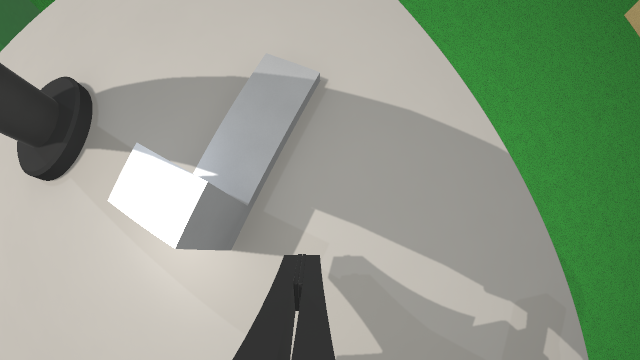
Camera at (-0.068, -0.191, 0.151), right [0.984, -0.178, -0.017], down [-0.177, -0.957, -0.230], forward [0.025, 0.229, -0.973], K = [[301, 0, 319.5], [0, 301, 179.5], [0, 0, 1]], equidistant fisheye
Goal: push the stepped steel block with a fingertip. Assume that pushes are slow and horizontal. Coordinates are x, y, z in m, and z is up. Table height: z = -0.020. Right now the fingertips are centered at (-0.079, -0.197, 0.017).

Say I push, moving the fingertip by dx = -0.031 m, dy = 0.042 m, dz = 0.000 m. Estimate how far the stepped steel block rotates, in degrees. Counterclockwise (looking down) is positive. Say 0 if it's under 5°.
0

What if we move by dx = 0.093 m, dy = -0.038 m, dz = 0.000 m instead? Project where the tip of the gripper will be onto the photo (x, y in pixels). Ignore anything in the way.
(501, 298)

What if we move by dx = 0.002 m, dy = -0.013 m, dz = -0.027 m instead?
(315, 287)

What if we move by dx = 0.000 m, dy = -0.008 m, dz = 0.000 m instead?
(306, 284)

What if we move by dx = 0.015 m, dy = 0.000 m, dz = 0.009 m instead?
(336, 261)
